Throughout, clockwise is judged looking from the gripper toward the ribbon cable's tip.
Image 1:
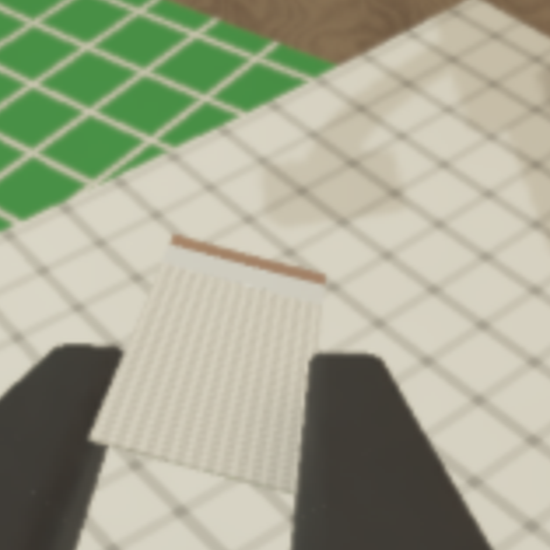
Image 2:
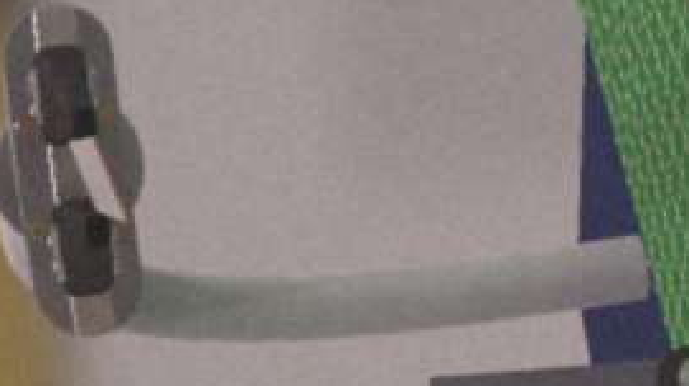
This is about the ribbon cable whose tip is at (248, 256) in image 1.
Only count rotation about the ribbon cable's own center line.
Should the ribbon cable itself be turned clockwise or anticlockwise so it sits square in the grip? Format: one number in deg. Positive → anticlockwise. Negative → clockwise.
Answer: +15
